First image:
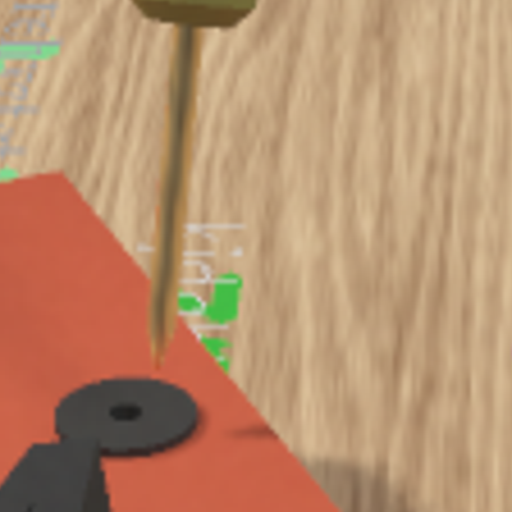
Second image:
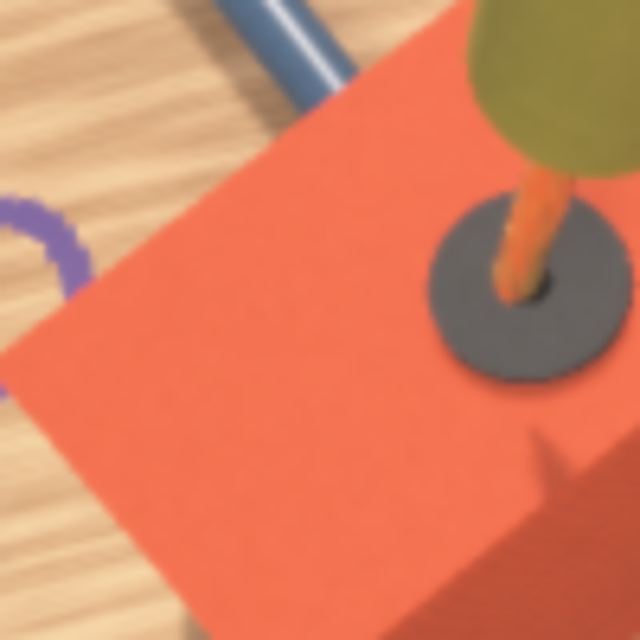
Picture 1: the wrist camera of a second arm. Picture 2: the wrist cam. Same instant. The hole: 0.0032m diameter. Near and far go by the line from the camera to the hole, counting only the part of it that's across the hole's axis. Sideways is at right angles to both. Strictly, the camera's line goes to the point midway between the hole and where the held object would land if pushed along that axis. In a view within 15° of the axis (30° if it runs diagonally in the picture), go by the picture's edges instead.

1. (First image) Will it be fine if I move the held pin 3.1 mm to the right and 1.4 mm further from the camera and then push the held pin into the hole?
Not yet. That move goes the wrong way. Tilt the held pin's rear end 9° to the left and 18° nearer to the camera, pivoting on its tip. Move the held pin 3.1 mm to the left and 1.4 mm further from the camera. Then guide it straight in.
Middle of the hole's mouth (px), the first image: (125, 412)
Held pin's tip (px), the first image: (156, 370)
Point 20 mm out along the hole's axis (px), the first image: (112, 219)
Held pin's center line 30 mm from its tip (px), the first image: (187, 42)
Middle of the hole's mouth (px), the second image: (529, 282)
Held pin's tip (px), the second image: (507, 301)
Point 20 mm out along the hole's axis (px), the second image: (448, 146)
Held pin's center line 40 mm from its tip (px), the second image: (605, 11)
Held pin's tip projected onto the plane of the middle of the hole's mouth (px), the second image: (526, 330)
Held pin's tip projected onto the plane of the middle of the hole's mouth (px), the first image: (159, 417)

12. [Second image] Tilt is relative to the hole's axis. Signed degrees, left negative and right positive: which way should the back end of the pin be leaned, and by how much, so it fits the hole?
-16°

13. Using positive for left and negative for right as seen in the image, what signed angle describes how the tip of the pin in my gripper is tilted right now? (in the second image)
16°

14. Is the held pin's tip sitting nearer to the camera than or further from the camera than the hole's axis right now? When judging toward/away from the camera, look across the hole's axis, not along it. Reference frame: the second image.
Nearer
